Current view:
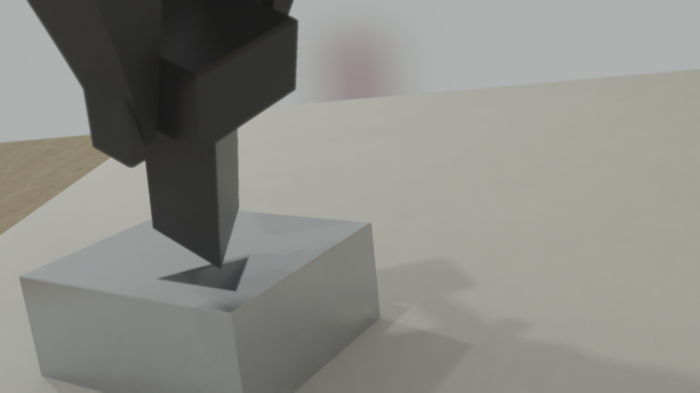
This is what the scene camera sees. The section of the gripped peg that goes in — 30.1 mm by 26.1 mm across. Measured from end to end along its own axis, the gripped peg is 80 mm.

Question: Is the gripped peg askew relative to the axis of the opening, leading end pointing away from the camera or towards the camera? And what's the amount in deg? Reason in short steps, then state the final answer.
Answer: If it were straight, the gripped peg would be seen about 72° from end-on
It's seen about 47° from end-on
Its rear end leans 72 - 47 = 25° towards the camera, so its leading end points away from the camera
Answer: Away, 25°
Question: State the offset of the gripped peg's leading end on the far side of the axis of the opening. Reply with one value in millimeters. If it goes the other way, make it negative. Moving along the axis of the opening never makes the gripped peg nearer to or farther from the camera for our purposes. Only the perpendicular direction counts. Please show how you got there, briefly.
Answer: Leading end at [204, 234], opening at [214, 273]
Gap along the axis ≈ 14.0 mm
Pushed straight in, it lands at [210, 273]
Its miss has a component of 1.2 px away from the camera
Scale that way ≈ 1.03 px/mm
Offset = 1.2 / 1.03 = 1.2 mm
Answer: 1.2
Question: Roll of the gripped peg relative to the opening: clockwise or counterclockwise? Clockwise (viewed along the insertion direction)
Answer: Clockwise
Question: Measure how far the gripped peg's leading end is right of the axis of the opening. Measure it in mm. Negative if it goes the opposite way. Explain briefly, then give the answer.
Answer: Leading end at [204, 234], opening at [214, 273]
Gap along the axis ≈ 14.0 mm
Pushed straight in, it lands at [210, 273]
Its miss has a component of 3.9 px left
Scale that way ≈ 3.01 px/mm
Offset = 3.9 / 3.01 = 1.3 mm
Answer: -1.3
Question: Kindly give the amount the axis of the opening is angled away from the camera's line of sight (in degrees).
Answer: 70°
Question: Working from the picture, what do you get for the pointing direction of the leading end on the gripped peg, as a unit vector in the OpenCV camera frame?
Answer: [-0.08, 0.76, 0.65]
